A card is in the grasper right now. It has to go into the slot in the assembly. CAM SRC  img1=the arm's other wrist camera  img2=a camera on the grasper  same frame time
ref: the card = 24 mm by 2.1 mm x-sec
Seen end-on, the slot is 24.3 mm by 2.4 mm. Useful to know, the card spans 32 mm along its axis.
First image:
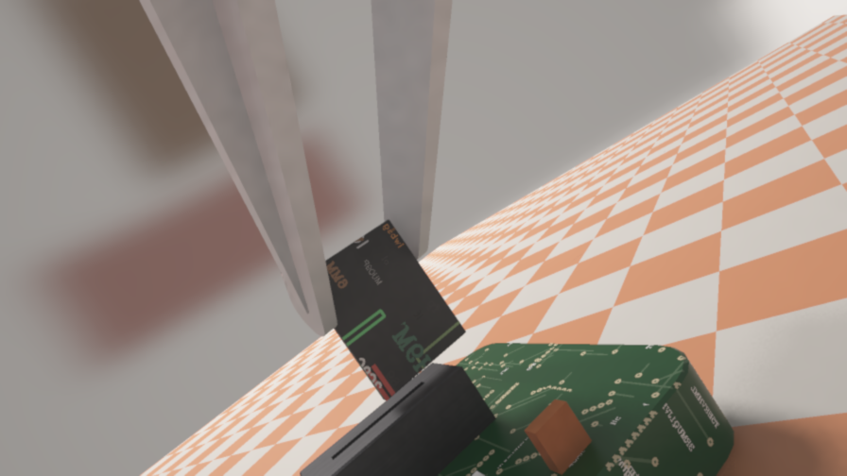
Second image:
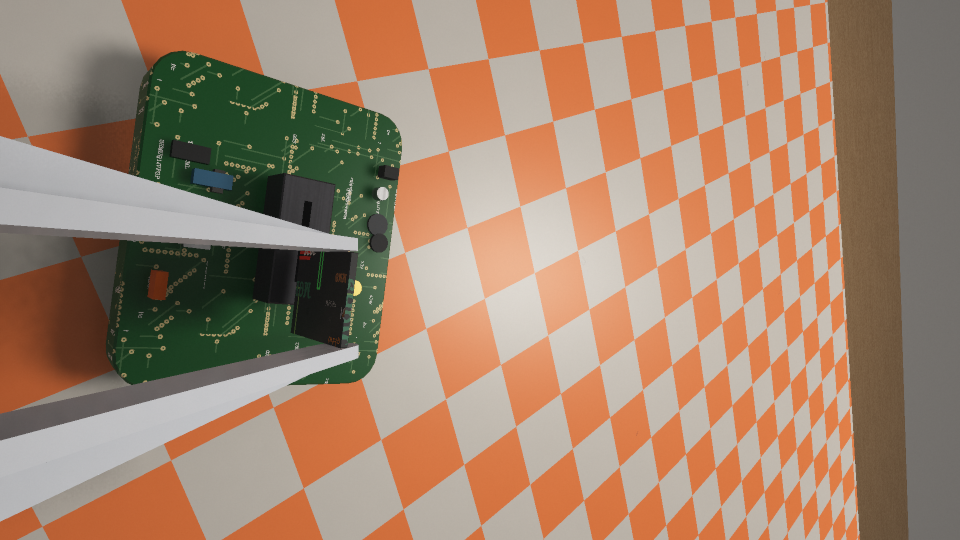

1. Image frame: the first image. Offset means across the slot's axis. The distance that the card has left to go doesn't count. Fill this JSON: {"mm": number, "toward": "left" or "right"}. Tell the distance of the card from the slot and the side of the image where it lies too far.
{"mm": 14.6, "toward": "right"}
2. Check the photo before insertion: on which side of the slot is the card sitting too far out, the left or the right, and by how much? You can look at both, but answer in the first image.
The right, 14.6 mm
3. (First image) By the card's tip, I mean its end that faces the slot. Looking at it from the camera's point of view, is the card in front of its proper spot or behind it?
behind
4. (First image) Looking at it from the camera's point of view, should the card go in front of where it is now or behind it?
front
